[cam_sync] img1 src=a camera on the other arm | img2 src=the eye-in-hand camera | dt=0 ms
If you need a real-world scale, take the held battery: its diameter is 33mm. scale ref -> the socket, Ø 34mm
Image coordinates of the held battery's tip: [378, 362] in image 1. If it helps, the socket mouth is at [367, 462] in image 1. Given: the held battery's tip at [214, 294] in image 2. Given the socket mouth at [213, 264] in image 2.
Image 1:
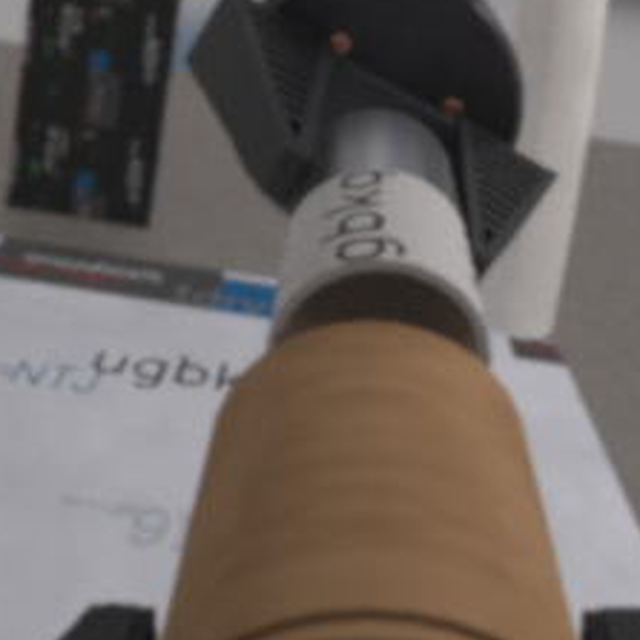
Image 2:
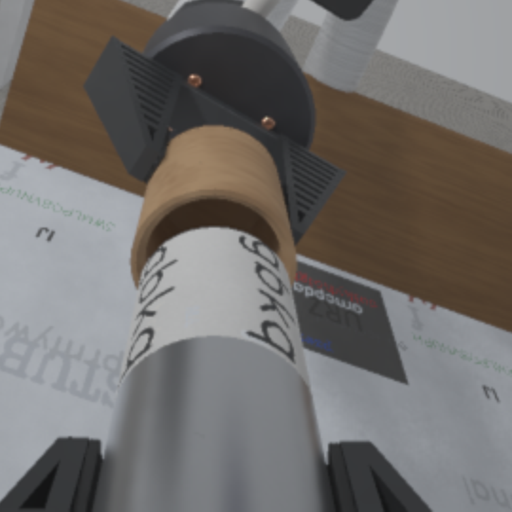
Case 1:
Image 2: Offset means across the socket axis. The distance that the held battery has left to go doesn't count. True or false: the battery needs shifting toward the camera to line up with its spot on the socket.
False

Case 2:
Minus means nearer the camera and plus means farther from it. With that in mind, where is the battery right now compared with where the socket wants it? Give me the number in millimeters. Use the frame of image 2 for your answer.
-4 mm

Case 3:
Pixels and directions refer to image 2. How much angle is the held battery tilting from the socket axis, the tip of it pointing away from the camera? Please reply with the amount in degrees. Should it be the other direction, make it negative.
0
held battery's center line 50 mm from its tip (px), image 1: [374, 204]
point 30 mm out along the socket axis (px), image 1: [367, 323]
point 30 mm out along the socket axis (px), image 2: [212, 360]
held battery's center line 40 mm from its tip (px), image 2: [213, 475]
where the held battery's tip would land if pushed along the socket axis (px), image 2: [214, 251]
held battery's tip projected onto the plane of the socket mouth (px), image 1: [380, 440]
